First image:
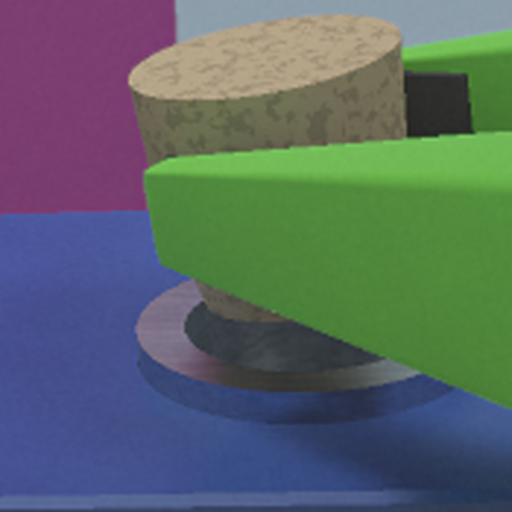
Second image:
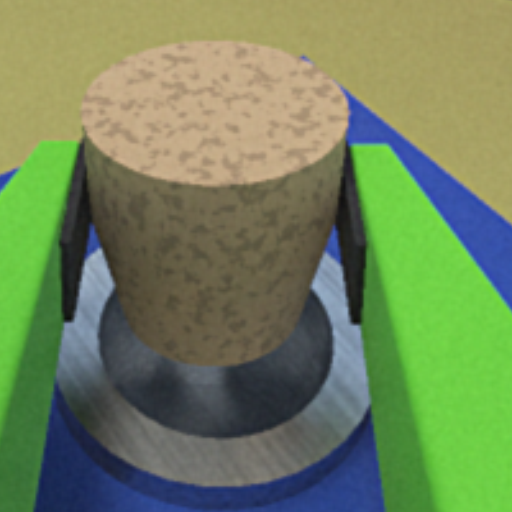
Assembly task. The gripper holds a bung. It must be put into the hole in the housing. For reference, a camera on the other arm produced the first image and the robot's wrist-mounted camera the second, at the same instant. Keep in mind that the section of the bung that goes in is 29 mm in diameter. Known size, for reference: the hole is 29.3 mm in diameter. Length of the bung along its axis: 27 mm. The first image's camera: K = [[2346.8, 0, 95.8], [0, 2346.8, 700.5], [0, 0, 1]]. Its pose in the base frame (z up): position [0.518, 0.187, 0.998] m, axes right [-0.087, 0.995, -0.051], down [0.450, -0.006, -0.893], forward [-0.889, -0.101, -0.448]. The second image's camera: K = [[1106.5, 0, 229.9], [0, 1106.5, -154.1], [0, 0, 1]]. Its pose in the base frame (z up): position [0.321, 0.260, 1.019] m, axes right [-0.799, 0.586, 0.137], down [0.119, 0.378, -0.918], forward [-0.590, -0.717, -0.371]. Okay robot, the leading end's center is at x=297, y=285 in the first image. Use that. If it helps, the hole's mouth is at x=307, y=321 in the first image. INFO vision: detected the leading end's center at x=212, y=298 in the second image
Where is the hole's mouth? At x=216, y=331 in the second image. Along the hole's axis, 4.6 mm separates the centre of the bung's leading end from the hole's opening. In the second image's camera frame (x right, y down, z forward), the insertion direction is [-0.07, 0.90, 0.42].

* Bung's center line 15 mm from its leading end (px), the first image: x=279, y=161
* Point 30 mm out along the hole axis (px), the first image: x=304, y=70
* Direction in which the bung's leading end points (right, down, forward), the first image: [0.18, 0.86, 0.48]
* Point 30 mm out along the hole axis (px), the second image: x=233, y=139
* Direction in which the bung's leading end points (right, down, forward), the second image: [-0.02, 0.95, 0.31]
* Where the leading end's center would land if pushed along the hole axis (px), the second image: x=210, y=325
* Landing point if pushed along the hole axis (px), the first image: x=297, y=322
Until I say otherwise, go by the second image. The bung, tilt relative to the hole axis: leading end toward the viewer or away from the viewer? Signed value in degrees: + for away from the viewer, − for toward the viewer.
-7
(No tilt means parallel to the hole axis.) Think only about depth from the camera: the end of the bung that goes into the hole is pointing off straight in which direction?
Toward the camera
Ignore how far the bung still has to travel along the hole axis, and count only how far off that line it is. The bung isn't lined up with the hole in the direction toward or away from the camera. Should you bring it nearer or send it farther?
Nearer
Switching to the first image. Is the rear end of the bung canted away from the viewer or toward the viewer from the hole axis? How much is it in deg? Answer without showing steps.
2° away
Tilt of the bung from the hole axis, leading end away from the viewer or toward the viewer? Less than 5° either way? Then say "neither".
neither
